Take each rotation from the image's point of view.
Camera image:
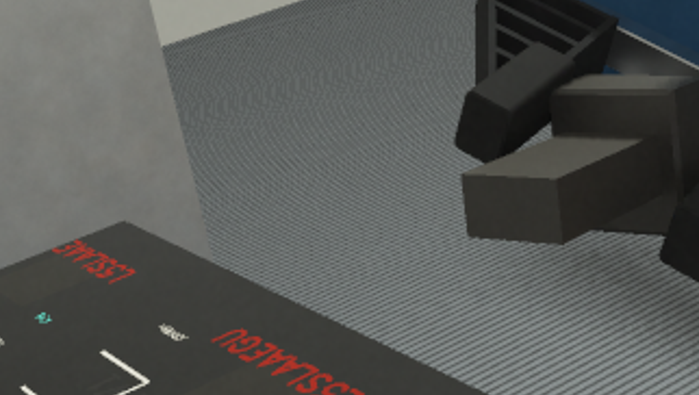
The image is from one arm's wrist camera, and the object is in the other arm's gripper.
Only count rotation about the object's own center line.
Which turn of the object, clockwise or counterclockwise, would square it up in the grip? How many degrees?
Clockwise, 28 deg

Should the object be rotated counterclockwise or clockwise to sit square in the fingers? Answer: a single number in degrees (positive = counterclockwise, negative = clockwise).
-28
